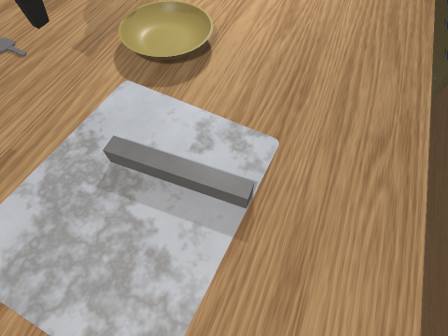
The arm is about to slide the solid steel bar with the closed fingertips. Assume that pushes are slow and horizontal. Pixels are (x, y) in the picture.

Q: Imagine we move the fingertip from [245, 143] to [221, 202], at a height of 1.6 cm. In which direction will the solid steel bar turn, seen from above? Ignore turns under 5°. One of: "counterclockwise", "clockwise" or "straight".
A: clockwise
